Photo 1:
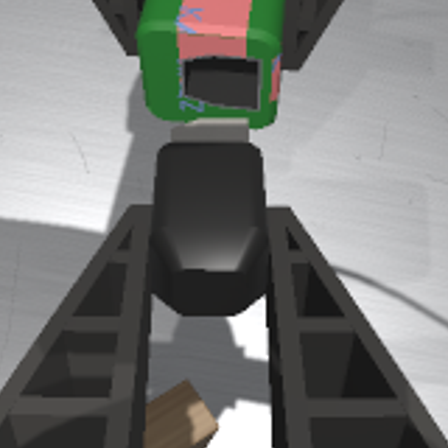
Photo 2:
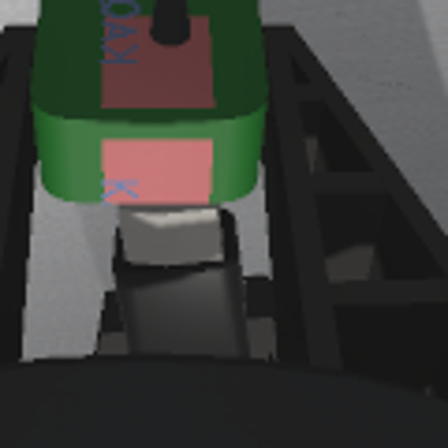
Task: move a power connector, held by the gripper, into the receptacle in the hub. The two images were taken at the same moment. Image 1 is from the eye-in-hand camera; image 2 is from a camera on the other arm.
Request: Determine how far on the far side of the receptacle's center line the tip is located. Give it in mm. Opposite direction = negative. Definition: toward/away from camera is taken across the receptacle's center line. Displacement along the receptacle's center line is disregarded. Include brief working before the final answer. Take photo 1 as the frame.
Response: Photo 1: tip at (209, 148), receptacle at (221, 81)
Photo 2: tip at (166, 186), receptacle at (168, 123)
Let g be the gap along the axis, d the offset away from photo 1's camera, and s the offset to the right in photo 1
s ≈ 0.1 mm
In photo 1 it looks 12.6 mm out along the axis: 0.76 g + 0.65 d = 12.6
In photo 2 it looks 8.9 mm out along the axis: 0.68 g - 0.72 d - 0.11 s = 8.9
Solving: g = 15.0 mm, d = 1.8 mm
=> 1.8

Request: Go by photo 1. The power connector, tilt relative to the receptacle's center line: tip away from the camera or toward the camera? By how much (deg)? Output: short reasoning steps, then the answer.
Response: If it were straight, the power connector would be seen about 55° from end-on
It's seen about 35° from end-on
Its back end leans 55 - 35 = 20° toward the camera, so its tip points away from the camera
=> away, 20°

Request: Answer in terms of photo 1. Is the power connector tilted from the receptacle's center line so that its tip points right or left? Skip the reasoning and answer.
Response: left

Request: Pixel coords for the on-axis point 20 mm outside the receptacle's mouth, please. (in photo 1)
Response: (205, 165)

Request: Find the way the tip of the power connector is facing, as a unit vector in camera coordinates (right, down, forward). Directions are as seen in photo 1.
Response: [0.01, -0.69, 0.72]

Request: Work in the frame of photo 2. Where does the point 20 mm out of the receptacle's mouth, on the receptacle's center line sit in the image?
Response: (166, 218)

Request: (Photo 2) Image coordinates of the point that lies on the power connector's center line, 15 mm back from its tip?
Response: (179, 271)

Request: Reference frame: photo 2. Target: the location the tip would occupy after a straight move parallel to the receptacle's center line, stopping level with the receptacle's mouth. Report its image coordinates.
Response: (167, 113)

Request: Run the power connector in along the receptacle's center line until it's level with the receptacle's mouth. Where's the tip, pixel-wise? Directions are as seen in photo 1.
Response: (220, 88)
